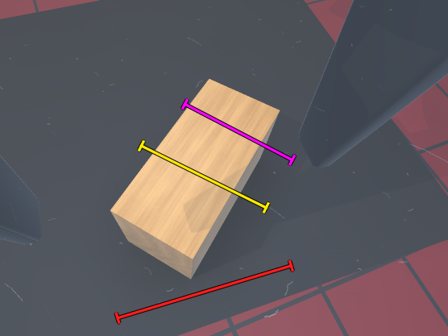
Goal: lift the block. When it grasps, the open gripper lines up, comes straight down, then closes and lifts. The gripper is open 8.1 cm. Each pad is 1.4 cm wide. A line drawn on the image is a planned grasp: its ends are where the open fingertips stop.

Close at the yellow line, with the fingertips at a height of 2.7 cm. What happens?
It's held firmly, and lifts cleanly.
